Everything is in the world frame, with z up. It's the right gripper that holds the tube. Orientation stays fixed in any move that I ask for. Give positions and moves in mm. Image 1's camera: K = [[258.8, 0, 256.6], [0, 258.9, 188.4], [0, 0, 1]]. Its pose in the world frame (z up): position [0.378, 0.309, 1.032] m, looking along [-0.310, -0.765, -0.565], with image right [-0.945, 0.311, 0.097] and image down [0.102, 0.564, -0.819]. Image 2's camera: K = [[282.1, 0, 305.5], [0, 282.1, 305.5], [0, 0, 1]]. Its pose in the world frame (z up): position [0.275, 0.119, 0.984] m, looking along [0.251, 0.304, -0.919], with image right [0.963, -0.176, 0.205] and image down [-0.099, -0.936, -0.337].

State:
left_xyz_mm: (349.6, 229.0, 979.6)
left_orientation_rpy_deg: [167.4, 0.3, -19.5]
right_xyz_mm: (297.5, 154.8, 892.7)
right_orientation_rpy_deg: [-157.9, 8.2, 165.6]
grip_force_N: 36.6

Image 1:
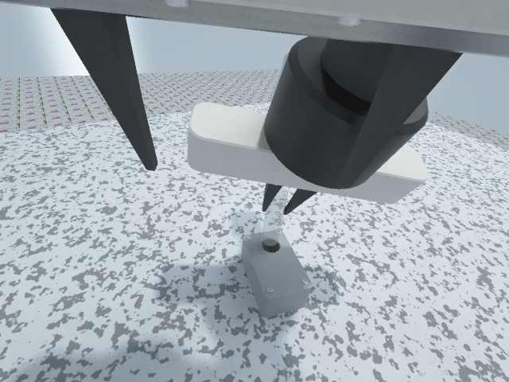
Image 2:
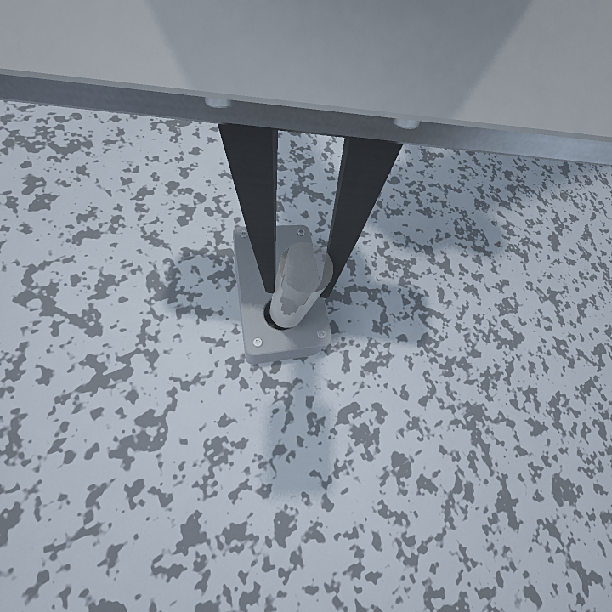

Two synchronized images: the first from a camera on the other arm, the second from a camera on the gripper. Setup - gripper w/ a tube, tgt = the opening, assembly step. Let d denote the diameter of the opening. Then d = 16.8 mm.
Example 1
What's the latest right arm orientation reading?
[-157.9, 8.2, 165.6]
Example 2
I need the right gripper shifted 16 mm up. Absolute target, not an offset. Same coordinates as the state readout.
(297.5, 154.8, 908.7)
